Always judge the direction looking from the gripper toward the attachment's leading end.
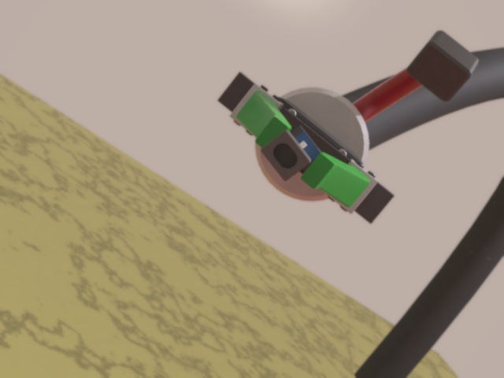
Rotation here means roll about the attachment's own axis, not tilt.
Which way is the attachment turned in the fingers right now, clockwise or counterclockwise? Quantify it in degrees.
counterclockwise, 13 degrees
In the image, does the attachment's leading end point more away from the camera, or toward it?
toward
